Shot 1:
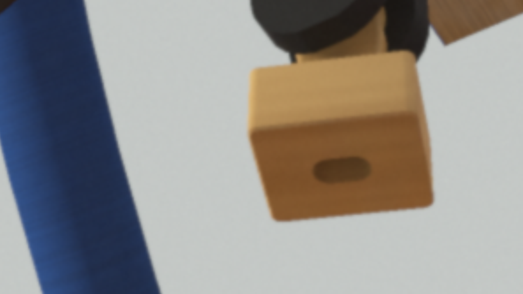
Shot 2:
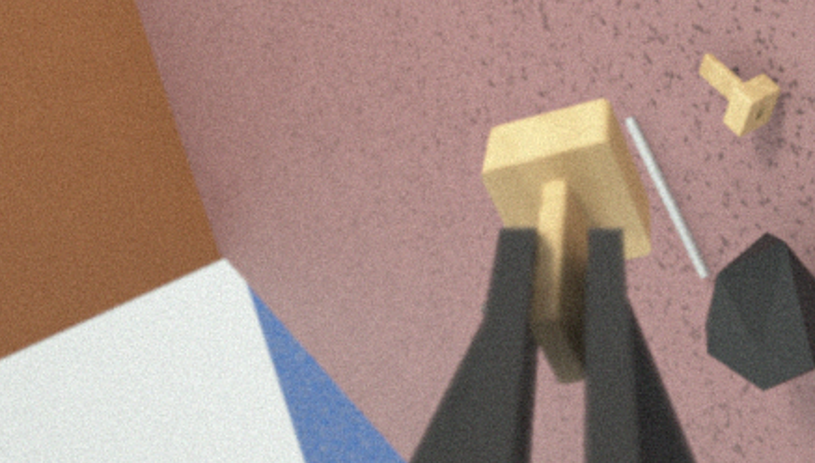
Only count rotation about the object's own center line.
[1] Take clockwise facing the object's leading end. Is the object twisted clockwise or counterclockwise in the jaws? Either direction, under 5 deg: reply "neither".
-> Clockwise
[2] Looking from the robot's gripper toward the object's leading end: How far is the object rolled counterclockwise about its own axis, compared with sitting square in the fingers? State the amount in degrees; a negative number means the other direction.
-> 19
